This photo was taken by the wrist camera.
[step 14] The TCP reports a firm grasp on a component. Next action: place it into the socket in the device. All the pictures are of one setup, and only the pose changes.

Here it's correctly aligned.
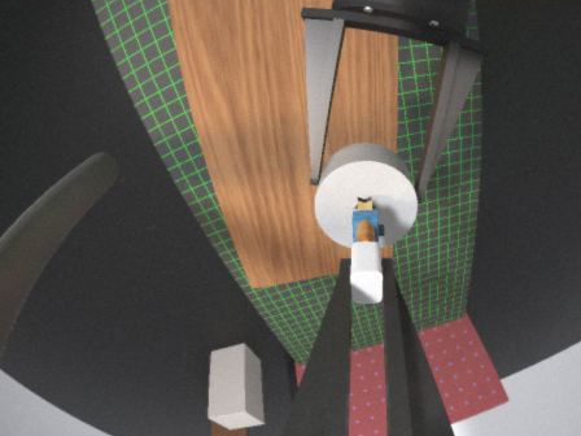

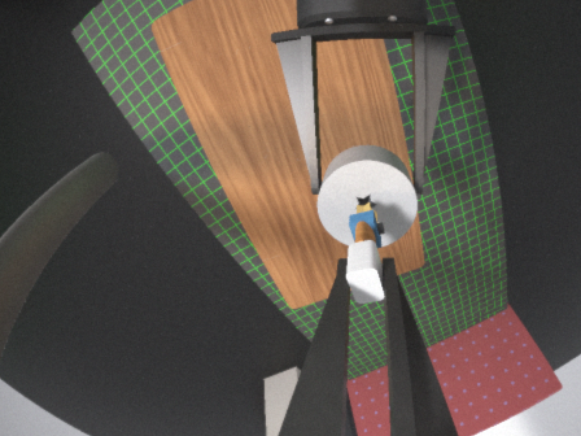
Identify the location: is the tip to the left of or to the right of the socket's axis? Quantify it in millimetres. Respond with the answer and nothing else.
0.0 mm

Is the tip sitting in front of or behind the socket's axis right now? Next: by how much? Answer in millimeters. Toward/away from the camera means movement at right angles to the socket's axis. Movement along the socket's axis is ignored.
0.1 mm in front

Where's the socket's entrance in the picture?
(365, 204)

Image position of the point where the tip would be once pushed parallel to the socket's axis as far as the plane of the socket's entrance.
(365, 204)

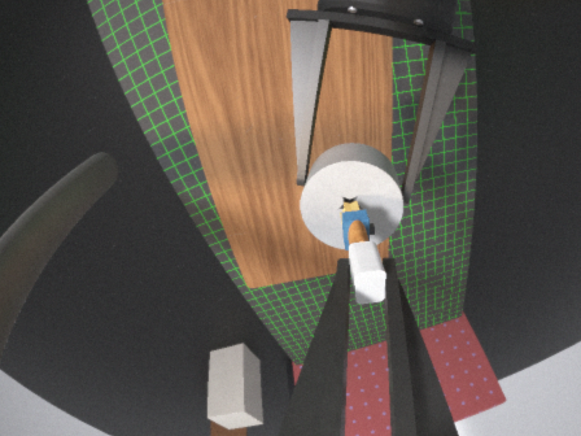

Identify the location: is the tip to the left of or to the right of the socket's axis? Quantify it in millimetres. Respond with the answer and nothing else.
0.0 mm

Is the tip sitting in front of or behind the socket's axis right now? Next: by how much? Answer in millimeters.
0.0 mm

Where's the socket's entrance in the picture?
(350, 205)

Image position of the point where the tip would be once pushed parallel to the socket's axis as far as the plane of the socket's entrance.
(350, 205)

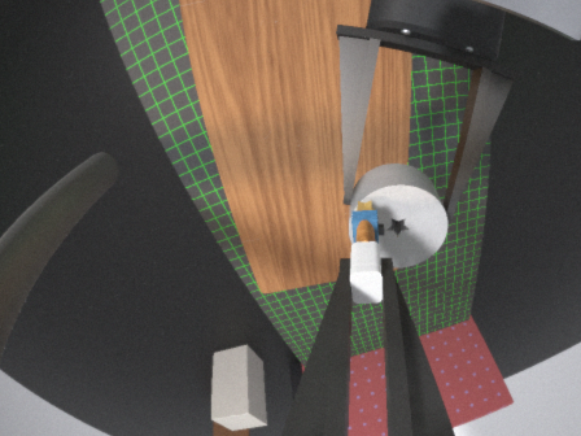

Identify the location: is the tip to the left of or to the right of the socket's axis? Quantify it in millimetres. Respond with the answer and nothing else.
17.3 mm left

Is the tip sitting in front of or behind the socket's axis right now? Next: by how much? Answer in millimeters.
14.6 mm in front

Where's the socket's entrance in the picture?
(398, 226)

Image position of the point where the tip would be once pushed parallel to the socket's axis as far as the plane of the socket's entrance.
(365, 208)

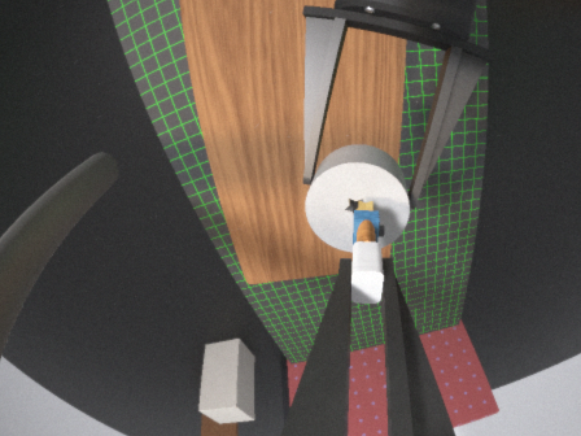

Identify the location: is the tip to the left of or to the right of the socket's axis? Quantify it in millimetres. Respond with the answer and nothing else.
4.9 mm right

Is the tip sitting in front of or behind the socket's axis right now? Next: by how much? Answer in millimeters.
0.3 mm in front

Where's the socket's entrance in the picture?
(356, 207)

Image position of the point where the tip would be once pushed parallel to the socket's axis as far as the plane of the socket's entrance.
(365, 207)

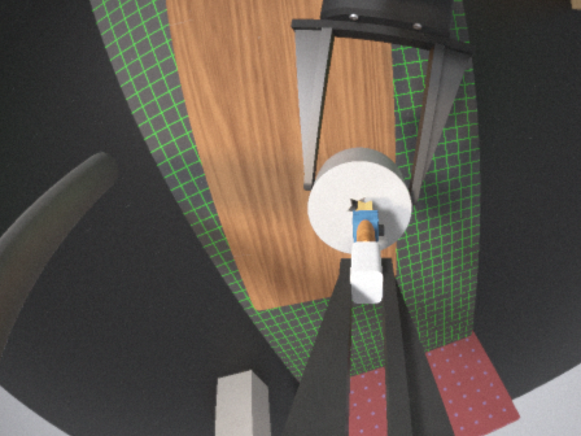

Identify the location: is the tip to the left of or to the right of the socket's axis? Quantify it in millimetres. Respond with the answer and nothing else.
3.6 mm right

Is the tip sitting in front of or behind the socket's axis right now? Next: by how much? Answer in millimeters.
0.4 mm in front

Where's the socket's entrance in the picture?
(358, 207)

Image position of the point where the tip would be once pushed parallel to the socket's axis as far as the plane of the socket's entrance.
(365, 206)

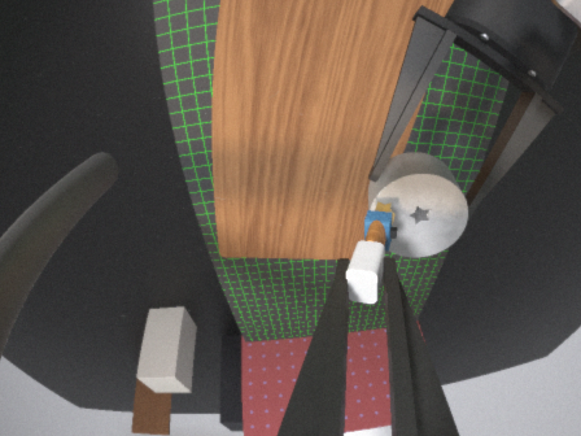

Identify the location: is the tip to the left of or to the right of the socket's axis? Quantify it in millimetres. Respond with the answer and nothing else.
18.9 mm left

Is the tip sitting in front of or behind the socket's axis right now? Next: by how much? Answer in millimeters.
9.7 mm in front

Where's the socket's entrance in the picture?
(420, 215)

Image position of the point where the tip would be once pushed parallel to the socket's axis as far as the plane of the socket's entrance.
(384, 207)

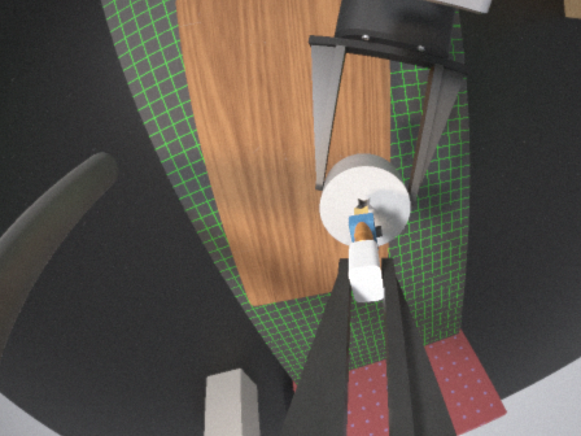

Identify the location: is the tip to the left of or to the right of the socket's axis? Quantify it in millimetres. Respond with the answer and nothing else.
1.6 mm left

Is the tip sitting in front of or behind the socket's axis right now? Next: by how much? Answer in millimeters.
6.1 mm in front

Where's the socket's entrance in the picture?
(364, 206)

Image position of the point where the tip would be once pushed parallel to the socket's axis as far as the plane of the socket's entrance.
(361, 197)
